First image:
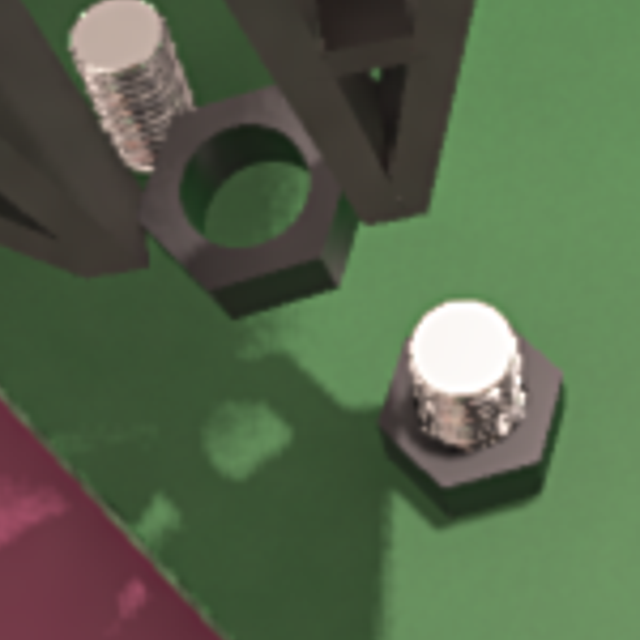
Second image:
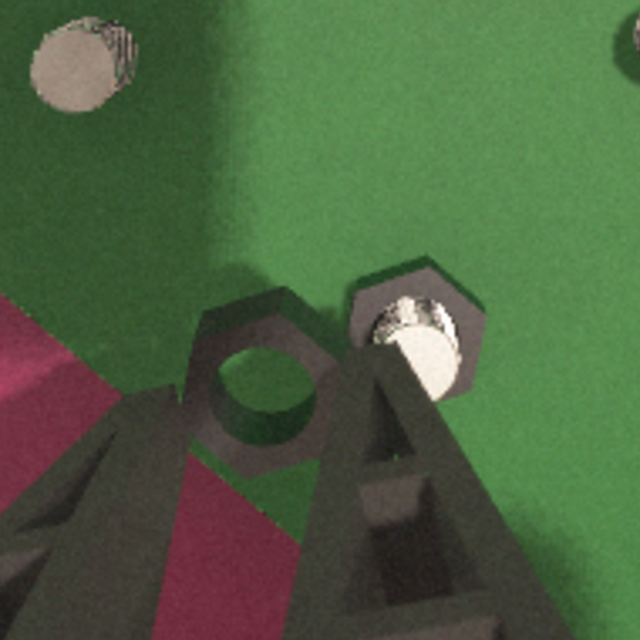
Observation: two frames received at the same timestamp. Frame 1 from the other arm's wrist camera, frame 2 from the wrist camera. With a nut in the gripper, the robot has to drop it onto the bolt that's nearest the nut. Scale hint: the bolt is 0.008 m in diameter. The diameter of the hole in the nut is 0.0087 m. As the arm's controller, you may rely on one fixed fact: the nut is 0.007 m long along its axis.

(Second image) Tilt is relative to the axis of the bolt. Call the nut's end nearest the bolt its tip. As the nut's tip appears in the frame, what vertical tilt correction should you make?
Tip tilted down

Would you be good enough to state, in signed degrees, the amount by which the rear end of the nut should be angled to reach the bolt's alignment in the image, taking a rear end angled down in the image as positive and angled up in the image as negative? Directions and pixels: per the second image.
-9°

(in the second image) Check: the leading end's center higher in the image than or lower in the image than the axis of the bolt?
higher

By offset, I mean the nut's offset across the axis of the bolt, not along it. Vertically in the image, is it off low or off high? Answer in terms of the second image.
High

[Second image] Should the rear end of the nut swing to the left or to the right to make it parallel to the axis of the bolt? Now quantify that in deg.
right, 2°

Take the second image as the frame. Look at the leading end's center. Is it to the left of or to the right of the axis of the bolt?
left

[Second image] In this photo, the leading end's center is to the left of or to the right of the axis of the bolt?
left

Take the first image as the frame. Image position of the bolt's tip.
(462, 346)

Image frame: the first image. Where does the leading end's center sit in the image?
(267, 220)

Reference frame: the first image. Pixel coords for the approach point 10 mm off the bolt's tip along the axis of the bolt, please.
(451, 283)

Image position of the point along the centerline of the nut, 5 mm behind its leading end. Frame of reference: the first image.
(250, 194)

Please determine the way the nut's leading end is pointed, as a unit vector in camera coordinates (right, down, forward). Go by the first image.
[0.08, 0.43, 0.90]

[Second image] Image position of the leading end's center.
(270, 364)

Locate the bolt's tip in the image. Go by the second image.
(417, 364)

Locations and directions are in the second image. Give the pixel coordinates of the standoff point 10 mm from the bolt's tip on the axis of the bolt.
(420, 392)

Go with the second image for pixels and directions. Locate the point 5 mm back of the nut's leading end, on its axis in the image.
(264, 388)

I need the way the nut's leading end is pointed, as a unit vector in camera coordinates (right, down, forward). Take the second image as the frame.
[0.00, -0.24, 0.97]

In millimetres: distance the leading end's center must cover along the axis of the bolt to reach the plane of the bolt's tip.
12 mm

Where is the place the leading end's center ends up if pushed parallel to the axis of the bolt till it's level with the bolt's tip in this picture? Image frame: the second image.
(276, 331)

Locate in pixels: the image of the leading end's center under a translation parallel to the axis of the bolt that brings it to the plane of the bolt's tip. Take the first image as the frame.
(294, 302)

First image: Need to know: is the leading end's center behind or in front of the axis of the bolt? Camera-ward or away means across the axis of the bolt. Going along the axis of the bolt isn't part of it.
behind

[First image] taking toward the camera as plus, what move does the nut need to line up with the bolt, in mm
+7 mm
